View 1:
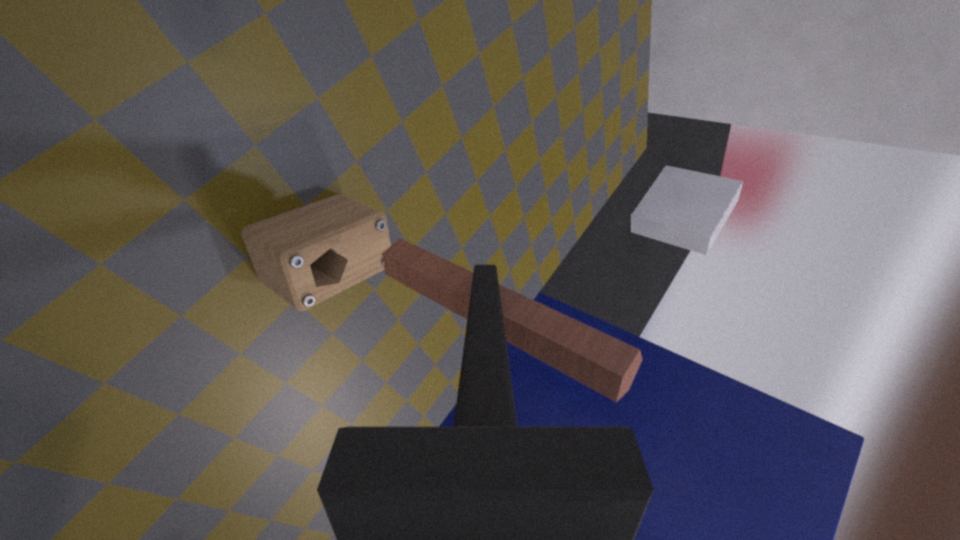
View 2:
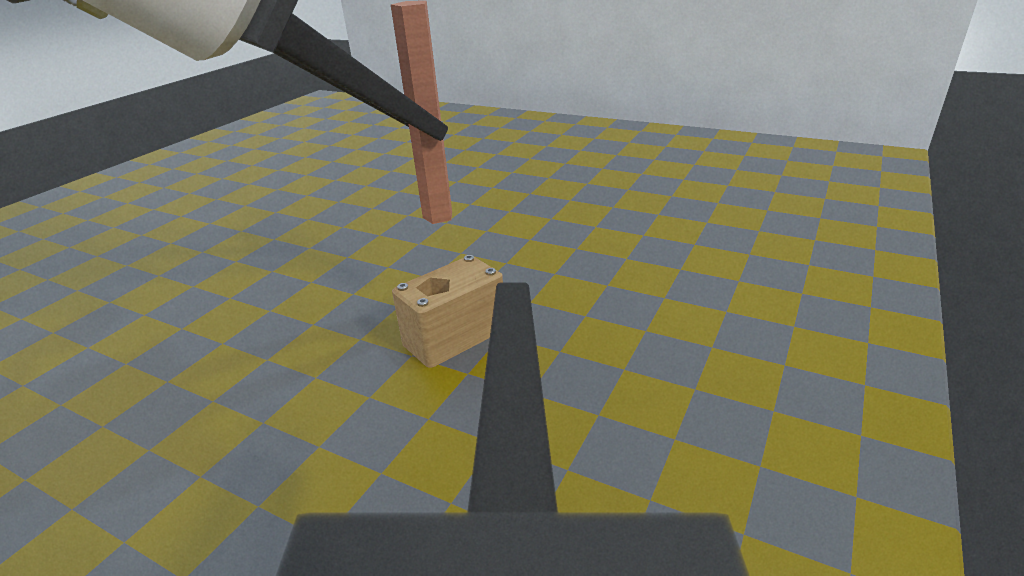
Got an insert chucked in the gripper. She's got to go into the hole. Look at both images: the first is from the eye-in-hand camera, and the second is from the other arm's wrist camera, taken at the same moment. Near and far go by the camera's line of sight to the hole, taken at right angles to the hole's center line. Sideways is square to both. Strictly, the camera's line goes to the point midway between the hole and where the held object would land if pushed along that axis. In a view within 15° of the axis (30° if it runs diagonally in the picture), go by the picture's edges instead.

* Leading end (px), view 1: [396, 257]
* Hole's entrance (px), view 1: [329, 268]
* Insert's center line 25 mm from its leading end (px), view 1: [438, 278]
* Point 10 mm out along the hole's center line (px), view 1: [341, 276]
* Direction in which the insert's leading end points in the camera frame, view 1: [-0.76, -0.36, 0.54]
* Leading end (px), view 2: [438, 216]
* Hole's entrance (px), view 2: [434, 286]
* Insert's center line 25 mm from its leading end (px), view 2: [432, 172]
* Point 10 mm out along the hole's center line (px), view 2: [431, 270]
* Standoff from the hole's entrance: 32.3 mm
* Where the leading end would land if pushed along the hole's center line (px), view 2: [445, 268]
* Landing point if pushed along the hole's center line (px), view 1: [352, 234]

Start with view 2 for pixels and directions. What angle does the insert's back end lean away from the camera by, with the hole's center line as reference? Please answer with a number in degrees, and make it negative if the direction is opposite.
0

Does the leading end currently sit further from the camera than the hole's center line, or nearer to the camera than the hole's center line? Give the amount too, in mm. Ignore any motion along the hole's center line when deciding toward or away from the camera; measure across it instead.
17.1 mm further

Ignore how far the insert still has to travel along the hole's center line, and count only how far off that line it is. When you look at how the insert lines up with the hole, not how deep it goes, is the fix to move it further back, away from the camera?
No

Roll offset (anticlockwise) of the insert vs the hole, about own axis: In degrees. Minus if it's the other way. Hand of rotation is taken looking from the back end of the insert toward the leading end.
-1

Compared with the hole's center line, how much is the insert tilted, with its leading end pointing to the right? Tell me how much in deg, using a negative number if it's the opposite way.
0
